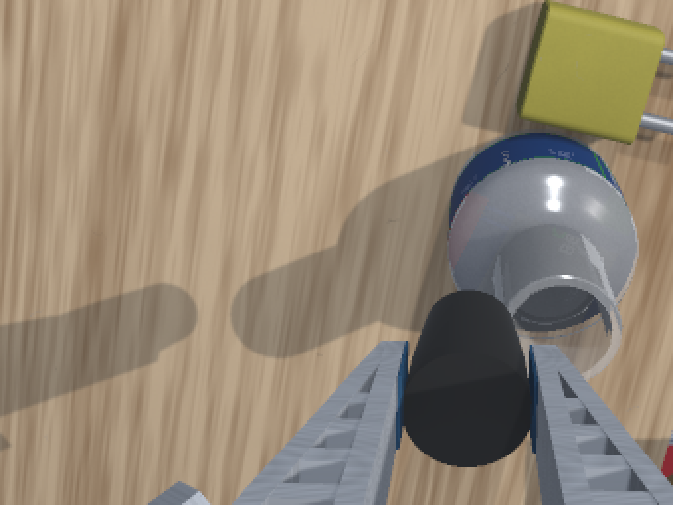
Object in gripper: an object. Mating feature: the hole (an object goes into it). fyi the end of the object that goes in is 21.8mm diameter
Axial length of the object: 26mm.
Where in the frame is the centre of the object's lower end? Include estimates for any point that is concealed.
[469, 331]

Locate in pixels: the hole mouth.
[560, 333]

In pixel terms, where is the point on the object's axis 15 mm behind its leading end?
[468, 374]

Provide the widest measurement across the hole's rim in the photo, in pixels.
103

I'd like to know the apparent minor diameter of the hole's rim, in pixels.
92

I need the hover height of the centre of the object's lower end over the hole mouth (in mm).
9.5

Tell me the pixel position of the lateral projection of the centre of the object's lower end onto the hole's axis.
[565, 358]

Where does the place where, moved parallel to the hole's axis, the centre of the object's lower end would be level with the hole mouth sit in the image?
[468, 307]

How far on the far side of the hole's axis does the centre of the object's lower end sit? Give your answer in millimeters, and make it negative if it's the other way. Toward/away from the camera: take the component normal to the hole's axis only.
-8.7

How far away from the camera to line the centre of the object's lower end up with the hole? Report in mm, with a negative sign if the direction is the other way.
8.7
